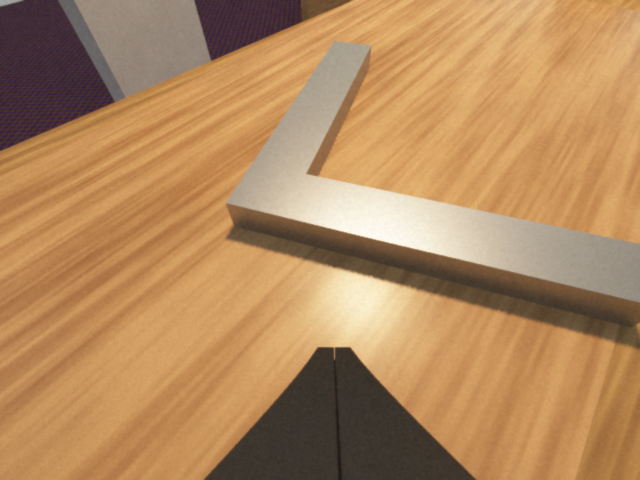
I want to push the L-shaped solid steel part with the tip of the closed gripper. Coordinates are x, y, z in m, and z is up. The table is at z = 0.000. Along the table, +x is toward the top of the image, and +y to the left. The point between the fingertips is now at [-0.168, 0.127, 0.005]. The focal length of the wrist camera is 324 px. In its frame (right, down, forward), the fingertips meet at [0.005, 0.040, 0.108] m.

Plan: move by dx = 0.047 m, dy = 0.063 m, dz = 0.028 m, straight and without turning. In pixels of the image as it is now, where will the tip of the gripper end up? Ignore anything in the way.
[154, 200]

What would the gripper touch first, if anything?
Nothing
